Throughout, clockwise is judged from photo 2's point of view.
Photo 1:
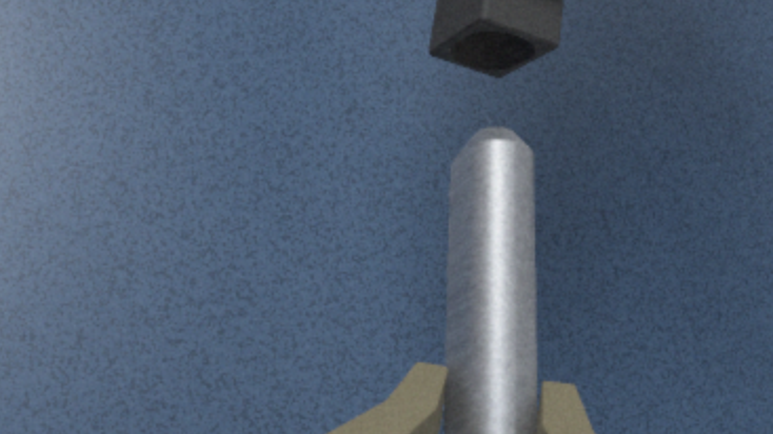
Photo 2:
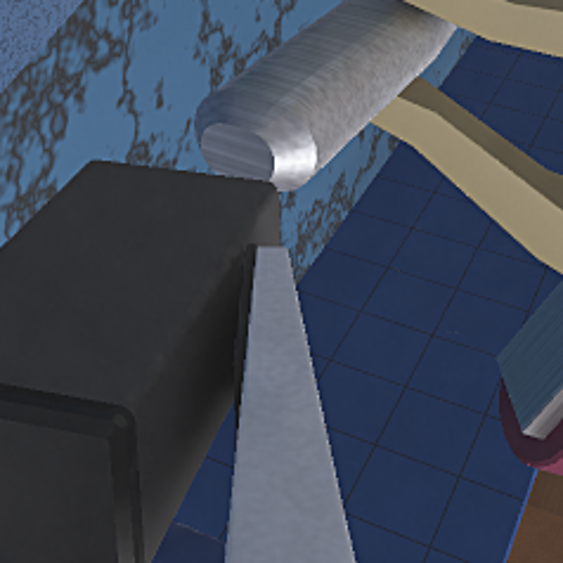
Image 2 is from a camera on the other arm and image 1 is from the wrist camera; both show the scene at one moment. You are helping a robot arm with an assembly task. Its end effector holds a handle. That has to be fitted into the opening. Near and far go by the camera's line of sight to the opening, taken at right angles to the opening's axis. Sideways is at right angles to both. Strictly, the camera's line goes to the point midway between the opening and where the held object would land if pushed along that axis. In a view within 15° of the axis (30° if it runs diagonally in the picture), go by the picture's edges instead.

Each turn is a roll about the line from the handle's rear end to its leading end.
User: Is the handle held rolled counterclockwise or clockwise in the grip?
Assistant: counterclockwise
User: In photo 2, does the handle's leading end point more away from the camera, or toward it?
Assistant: toward
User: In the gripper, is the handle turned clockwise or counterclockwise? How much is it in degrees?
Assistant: counterclockwise, 24.0°
